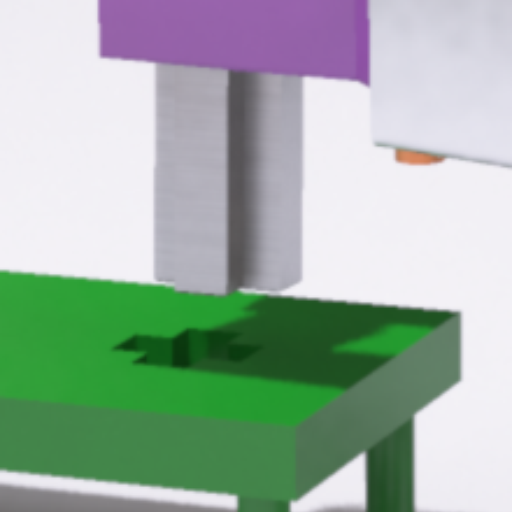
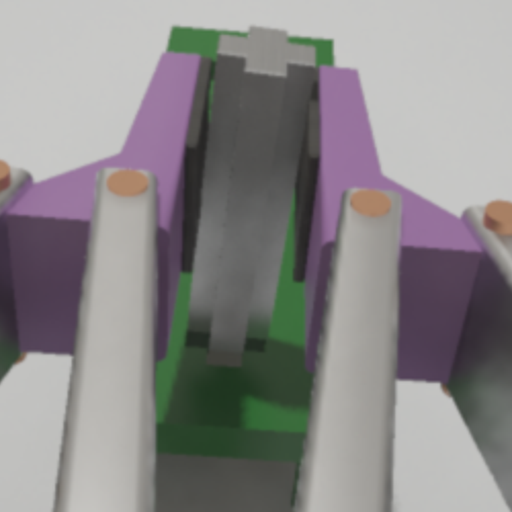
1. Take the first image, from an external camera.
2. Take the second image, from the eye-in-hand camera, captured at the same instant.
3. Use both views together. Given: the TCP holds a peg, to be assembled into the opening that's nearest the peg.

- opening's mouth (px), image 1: (187, 347)
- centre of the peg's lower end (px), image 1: (228, 282)
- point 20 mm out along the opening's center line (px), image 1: (184, 143)
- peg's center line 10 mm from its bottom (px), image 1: (228, 178)
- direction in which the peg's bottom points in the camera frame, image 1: [-0.02, 0.99, 0.14]
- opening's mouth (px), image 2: (226, 337)
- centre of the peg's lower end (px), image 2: (228, 324)
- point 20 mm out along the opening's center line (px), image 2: (232, 244)
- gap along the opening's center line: 7 mm
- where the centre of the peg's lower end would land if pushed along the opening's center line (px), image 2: (226, 354)
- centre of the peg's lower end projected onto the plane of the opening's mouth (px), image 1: (229, 351)

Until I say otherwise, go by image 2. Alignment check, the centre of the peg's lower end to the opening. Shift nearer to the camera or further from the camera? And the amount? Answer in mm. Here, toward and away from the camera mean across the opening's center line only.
further, 4 mm

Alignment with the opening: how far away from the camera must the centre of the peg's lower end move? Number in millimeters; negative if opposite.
4

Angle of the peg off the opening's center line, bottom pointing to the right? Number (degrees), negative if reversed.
-3

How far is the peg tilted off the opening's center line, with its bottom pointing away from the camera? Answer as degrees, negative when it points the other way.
0

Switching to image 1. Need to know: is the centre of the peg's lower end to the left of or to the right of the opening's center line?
right

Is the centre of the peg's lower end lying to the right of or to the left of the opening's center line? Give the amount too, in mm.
right, 4 mm
